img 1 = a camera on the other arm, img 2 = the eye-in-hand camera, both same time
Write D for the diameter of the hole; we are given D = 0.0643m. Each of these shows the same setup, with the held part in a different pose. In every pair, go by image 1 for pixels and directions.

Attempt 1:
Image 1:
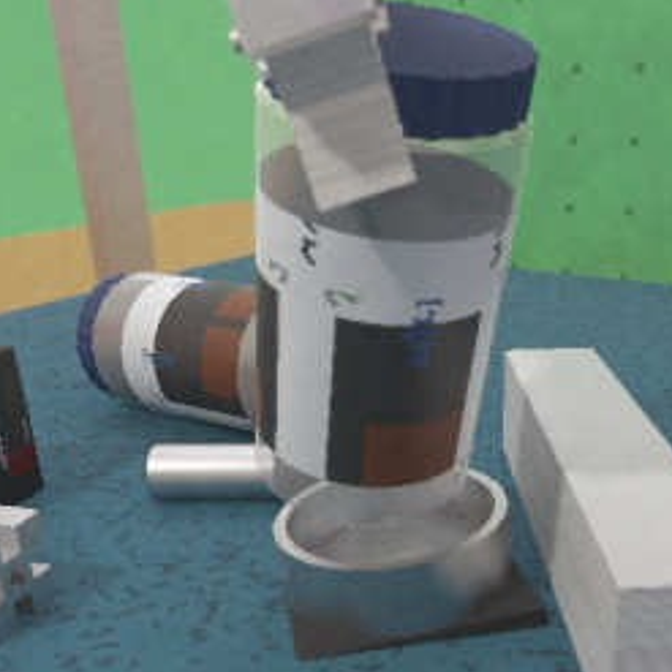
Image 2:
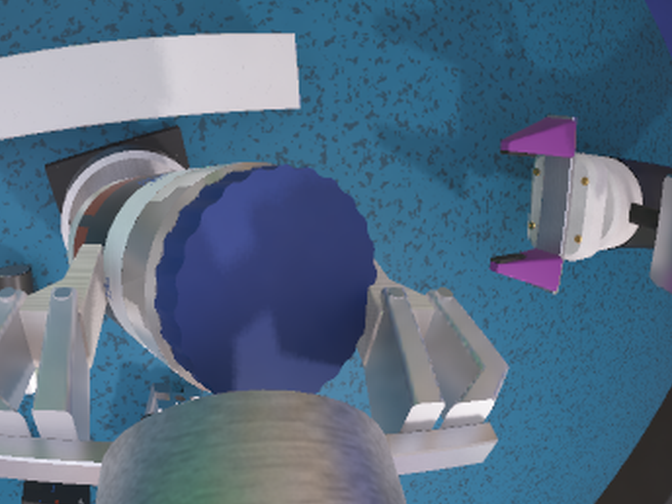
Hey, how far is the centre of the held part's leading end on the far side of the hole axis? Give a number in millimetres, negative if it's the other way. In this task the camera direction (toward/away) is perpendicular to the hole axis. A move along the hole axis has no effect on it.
2.8

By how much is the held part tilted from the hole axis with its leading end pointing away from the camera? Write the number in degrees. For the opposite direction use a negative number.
15.3

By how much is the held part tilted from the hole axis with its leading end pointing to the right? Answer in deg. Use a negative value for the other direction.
-11.3
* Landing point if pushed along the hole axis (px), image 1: [369, 509]

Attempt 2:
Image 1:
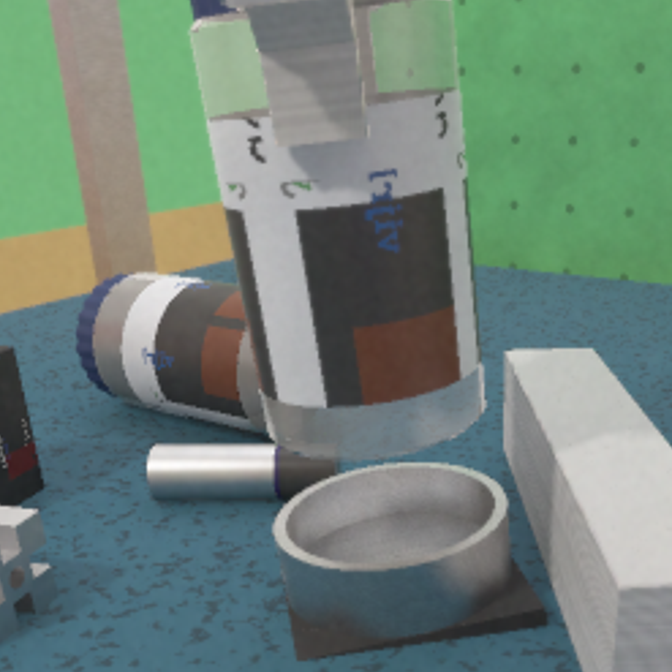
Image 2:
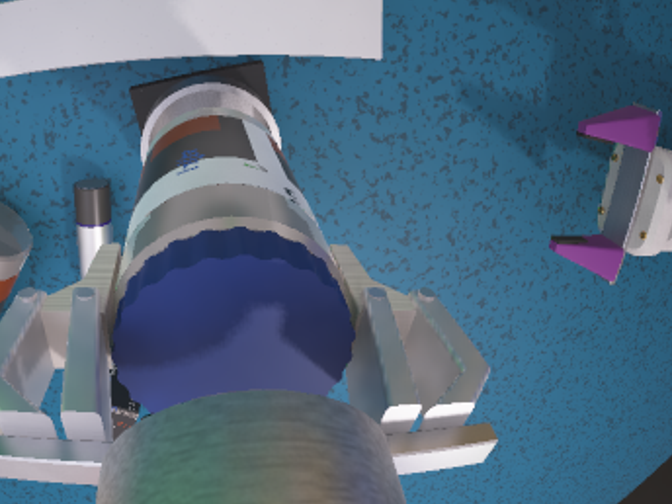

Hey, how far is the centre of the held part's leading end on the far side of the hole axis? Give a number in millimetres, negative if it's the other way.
0.0

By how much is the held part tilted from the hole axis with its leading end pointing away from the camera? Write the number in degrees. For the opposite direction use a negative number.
0.0

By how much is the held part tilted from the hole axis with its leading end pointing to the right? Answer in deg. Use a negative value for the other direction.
0.0
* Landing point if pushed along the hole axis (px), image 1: [390, 510]

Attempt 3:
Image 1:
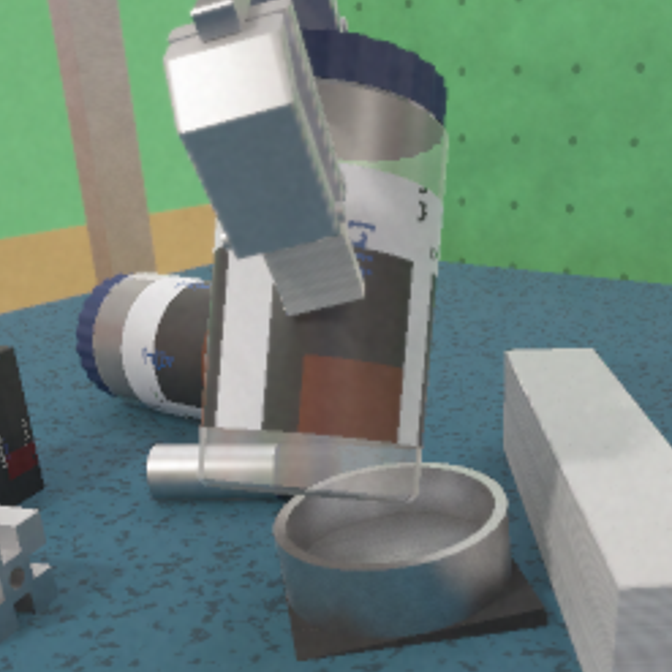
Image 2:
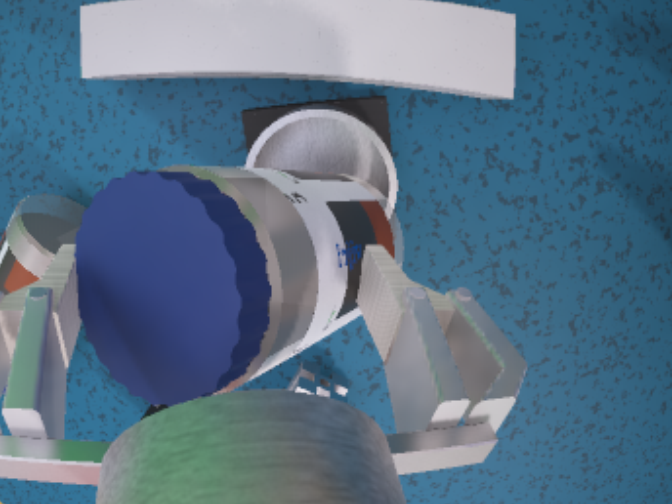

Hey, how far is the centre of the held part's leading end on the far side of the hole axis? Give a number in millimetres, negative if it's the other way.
-8.3

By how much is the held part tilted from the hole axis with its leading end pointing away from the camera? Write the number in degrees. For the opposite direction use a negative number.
-23.6

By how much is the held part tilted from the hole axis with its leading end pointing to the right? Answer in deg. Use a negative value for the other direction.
-13.8
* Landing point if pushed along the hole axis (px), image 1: [316, 534]

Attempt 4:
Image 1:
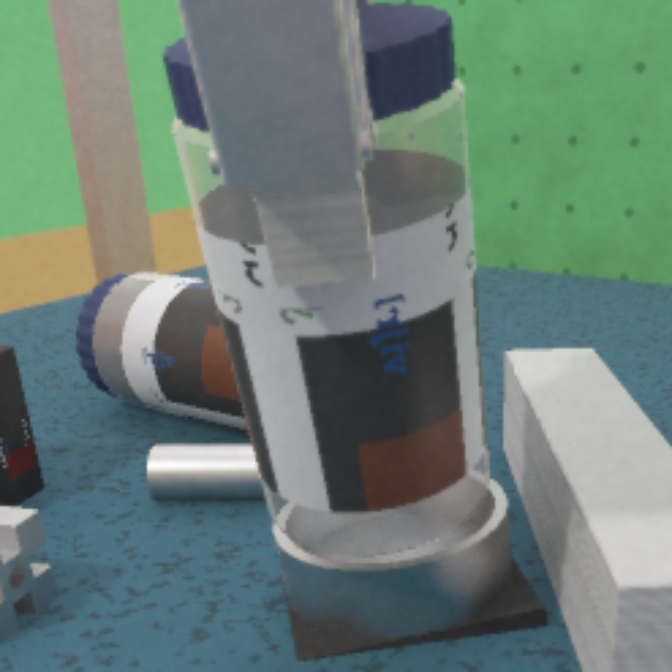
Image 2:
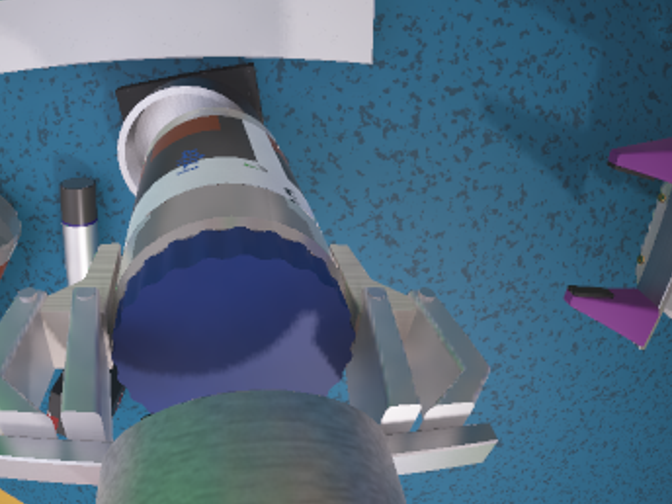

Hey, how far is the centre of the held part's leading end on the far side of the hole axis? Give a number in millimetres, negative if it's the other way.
-14.1

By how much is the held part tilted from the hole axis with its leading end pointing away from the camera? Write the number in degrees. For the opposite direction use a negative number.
10.6
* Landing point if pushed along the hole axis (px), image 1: [385, 532]

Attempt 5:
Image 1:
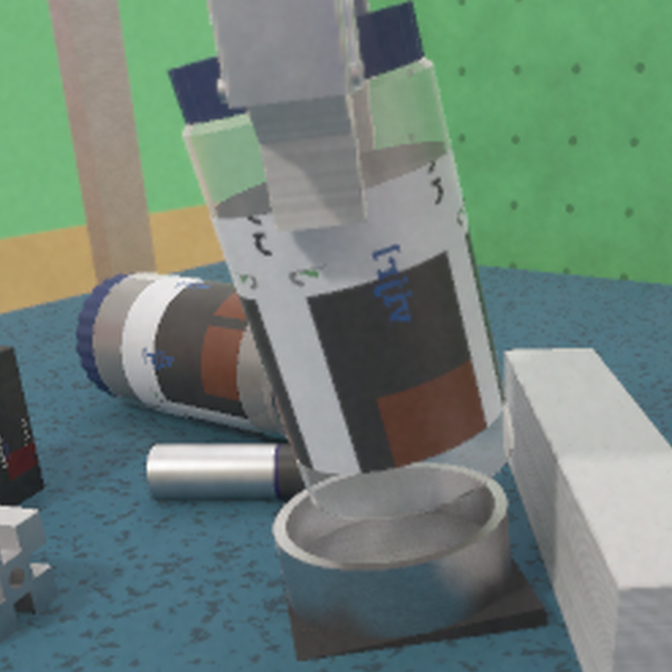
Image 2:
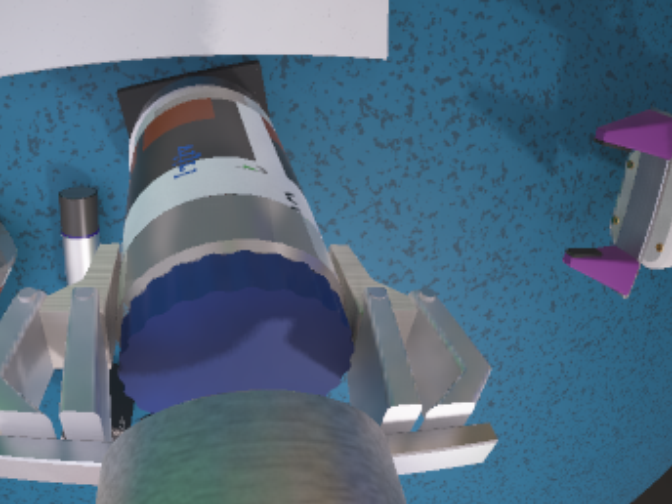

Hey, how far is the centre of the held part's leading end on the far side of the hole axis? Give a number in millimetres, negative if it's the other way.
-0.9

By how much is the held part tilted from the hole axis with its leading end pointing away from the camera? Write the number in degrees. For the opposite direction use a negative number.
2.0

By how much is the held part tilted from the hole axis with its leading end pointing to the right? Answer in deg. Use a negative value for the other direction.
8.0
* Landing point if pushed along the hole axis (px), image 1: [416, 508]
